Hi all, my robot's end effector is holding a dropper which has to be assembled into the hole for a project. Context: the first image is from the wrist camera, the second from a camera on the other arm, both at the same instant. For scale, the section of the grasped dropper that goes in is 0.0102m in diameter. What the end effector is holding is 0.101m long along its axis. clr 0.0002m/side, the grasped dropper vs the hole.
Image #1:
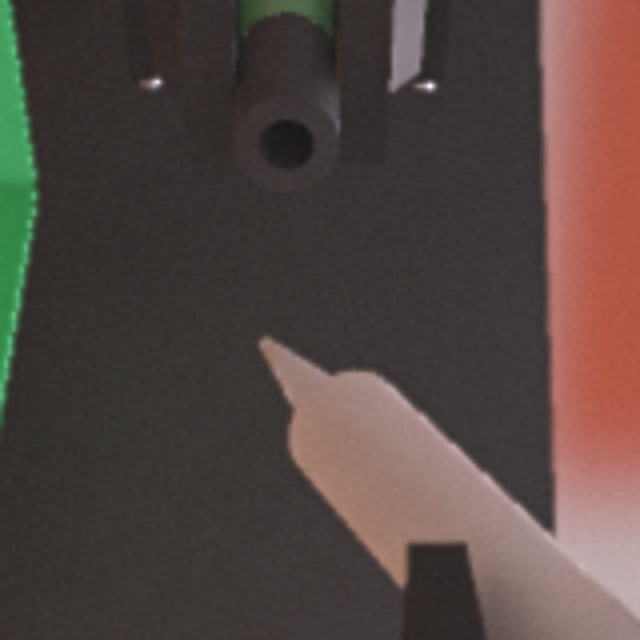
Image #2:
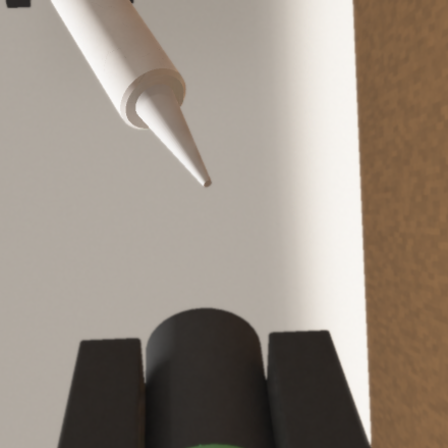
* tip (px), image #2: x=207, y=183
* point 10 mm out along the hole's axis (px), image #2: x=201, y=317

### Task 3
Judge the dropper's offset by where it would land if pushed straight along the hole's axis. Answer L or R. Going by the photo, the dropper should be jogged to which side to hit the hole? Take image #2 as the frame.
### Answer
L

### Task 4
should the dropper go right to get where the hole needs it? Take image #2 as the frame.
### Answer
no
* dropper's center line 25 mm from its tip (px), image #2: x=162, y=114
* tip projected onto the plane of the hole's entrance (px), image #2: x=222, y=352
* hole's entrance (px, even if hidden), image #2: x=203, y=353
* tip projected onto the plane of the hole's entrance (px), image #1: x=268, y=144

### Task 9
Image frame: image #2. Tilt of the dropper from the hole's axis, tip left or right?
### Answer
right

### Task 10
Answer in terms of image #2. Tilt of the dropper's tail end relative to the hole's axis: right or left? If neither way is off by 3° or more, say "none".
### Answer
left
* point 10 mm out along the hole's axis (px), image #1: x=286, y=176
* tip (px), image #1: x=265, y=344
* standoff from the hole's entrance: 56.9 mm
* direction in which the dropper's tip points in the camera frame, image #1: [-0.41, -0.54, 0.74]

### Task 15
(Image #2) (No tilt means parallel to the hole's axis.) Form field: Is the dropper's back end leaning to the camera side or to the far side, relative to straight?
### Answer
The back end leans 17° to the camera side.

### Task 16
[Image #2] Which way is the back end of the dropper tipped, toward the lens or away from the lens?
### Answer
Toward the lens
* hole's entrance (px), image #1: x=286, y=145
